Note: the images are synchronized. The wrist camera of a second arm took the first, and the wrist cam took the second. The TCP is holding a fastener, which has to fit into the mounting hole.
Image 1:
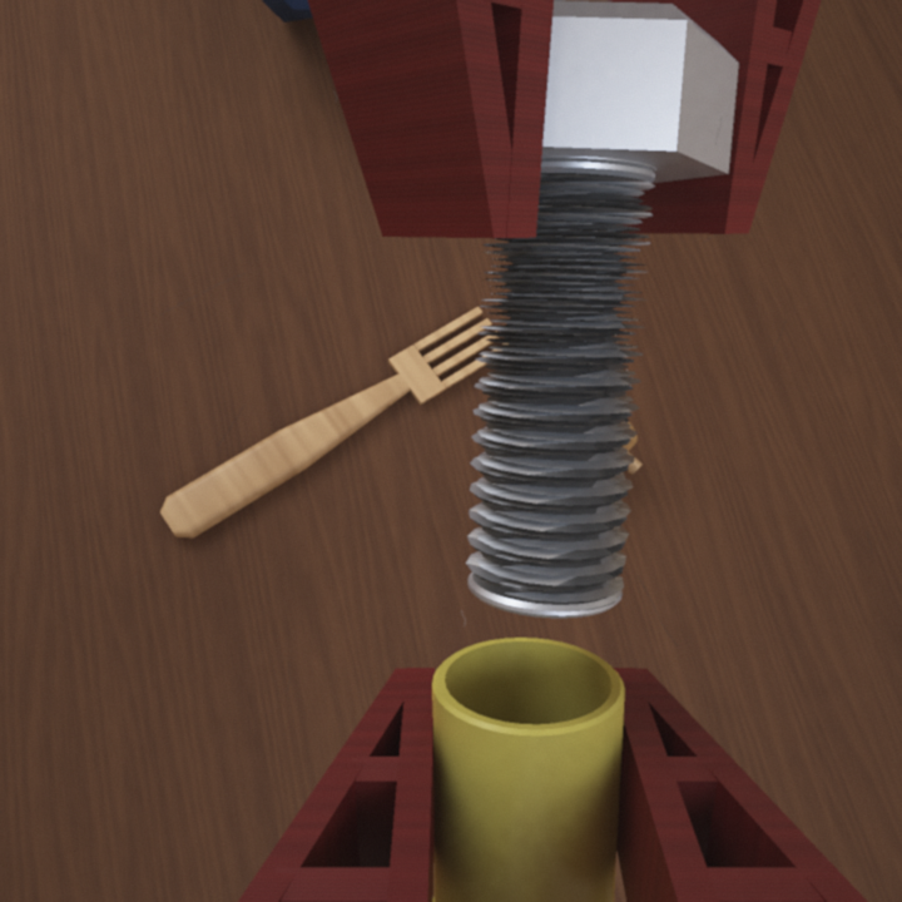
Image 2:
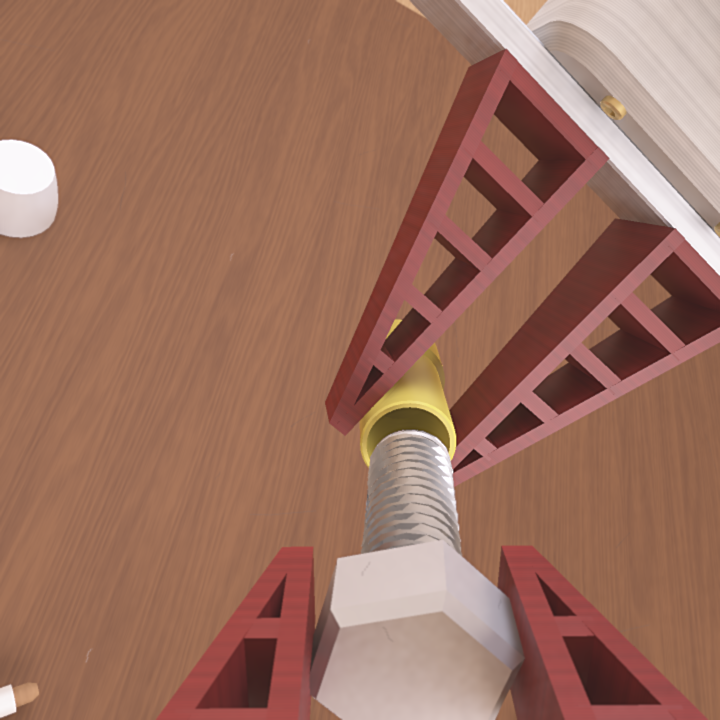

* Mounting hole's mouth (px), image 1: (527, 679)
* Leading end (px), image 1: (544, 591)
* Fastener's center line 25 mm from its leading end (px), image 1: (559, 341)
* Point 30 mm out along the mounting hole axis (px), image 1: (533, 395)
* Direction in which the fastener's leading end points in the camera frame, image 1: [-0.04, 0.98, 0.19]
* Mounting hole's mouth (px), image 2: (408, 444)
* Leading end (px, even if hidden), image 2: (410, 463)
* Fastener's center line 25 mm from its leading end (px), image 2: (411, 547)
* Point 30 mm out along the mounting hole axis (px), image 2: (421, 533)
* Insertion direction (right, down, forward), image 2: [-0.01, -0.38, 0.92]
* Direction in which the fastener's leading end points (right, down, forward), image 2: [0.06, -0.40, 0.91]
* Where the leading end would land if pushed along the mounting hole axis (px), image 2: (406, 438)
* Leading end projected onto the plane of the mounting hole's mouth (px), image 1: (541, 683)
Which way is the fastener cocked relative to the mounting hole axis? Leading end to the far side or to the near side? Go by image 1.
Near side
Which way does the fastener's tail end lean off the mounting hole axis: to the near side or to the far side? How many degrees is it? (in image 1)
Far side, 3.9°
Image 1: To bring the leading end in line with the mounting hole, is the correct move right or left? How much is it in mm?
Left, 1 mm
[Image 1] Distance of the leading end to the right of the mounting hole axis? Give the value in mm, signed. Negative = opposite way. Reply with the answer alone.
1
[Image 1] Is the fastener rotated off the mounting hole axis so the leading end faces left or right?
Left
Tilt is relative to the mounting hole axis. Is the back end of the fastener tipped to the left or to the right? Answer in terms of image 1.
right
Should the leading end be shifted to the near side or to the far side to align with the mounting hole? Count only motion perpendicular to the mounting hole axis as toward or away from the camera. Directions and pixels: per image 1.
Far side
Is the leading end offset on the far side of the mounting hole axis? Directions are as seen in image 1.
No
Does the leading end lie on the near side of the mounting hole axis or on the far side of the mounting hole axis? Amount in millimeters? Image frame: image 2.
Near side, 2 mm
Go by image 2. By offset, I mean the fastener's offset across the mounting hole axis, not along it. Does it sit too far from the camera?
No.
